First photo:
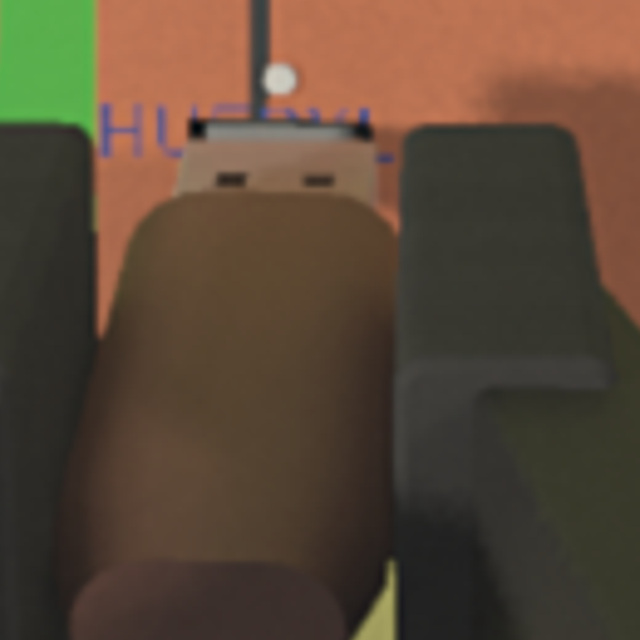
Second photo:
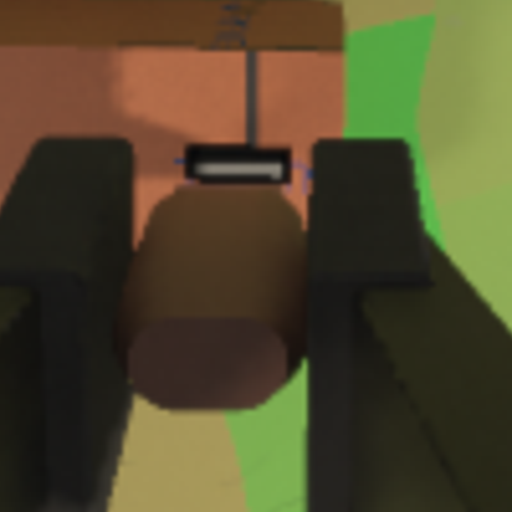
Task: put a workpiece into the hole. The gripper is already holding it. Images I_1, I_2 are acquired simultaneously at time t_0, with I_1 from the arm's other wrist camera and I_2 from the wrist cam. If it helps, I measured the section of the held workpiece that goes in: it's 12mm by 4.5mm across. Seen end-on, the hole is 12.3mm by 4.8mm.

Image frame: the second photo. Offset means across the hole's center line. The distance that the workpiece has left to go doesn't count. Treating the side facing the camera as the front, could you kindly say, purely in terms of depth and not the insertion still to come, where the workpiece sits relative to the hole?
Behind it
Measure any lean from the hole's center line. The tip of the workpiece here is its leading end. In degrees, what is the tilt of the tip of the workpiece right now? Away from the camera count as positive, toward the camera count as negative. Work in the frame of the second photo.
+6.1°
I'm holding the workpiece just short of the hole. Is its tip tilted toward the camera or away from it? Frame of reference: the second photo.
Away from the camera.
